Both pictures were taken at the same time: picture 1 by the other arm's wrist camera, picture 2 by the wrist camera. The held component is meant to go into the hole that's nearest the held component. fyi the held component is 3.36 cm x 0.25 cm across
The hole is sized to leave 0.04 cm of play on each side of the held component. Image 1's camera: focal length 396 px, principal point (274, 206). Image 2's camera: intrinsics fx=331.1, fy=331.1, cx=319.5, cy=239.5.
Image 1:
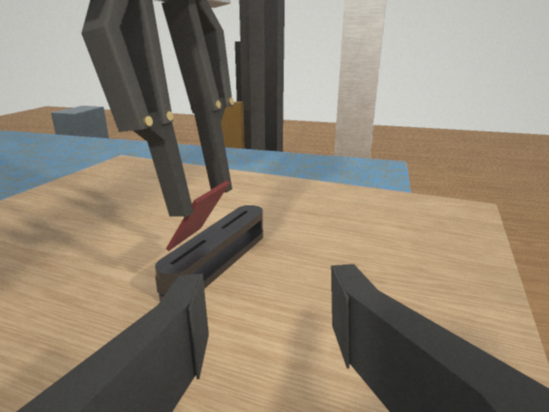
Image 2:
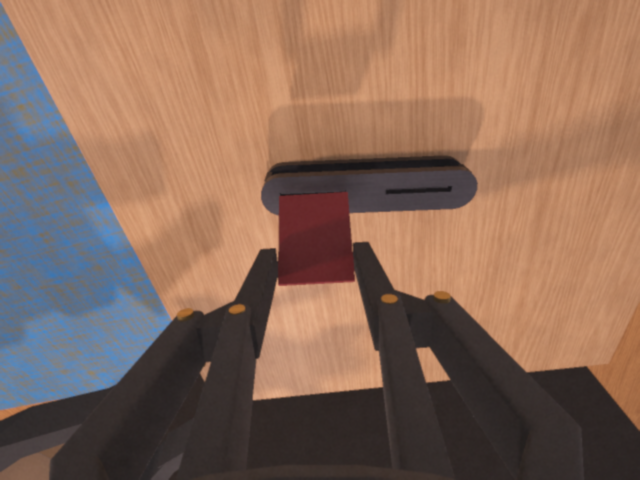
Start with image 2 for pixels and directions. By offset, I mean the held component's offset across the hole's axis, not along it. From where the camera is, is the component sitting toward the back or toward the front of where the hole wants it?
front
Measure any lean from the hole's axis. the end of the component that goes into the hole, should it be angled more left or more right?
right
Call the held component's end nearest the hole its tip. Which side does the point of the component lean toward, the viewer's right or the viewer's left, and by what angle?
The viewer's left, 2°
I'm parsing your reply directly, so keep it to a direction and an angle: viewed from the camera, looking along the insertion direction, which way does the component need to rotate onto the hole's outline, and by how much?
clockwise 2°
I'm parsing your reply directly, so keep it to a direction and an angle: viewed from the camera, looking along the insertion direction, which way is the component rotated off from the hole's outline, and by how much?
counterclockwise 2°
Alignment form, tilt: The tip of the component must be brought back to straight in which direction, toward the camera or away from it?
The tip must be brought back 34° away from the camera.
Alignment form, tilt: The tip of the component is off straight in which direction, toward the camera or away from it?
The tip is off straight by 34° toward the camera.
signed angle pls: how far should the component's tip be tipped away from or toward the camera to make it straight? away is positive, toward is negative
+34°
